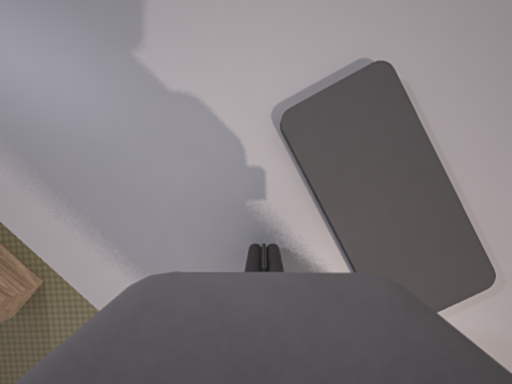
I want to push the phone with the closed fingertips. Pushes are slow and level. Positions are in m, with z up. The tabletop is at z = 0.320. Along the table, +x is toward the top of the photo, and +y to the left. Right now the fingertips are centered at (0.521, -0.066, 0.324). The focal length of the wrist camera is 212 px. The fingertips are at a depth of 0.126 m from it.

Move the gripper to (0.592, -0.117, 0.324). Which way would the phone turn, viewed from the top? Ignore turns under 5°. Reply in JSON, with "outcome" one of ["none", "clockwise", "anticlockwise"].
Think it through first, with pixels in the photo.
The push goes from (264, 258) to (353, 138).
In the photo, it goes mostly up.
The center of mass is at (384, 198).
The push's line passes left of the center of mass.
Pushing up, left of the center of mass, turns it clockwise.
Answer: {"outcome": "clockwise"}
